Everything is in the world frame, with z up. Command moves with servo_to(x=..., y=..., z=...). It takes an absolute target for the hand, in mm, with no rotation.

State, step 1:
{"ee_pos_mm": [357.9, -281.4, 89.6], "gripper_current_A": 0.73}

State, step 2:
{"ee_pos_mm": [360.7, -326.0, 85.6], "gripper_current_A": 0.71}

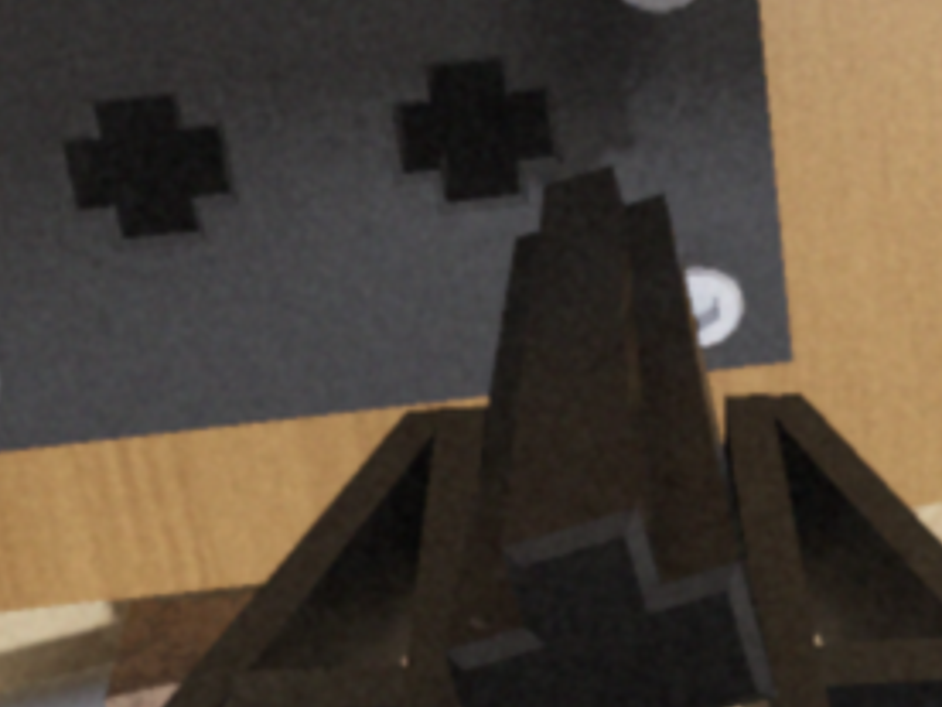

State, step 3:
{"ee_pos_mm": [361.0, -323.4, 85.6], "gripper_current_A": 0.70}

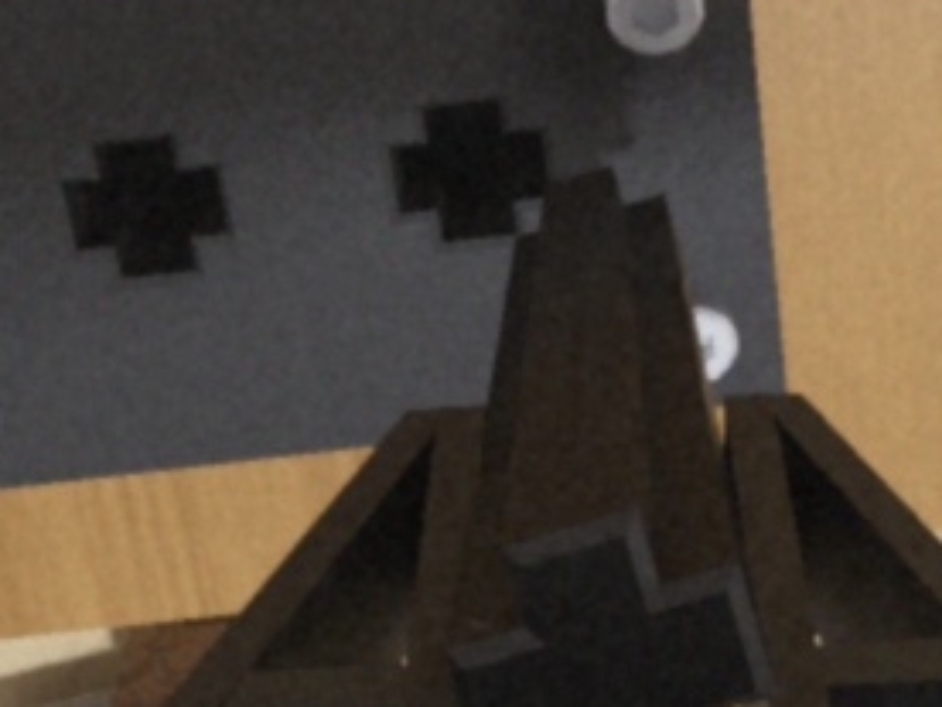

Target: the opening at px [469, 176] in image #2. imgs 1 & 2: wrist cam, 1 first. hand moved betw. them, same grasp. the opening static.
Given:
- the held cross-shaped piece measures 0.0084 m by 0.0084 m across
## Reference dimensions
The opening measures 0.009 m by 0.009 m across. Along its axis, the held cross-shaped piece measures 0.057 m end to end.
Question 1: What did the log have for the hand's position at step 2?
[360.7, -326.0, 85.6]
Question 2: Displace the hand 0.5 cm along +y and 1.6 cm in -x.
servo_to(x=345.0, y=-318.4, z=85.6)
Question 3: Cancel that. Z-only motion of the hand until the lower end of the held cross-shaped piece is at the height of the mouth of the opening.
servo_to(x=361.0, y=-323.4, z=75.2)
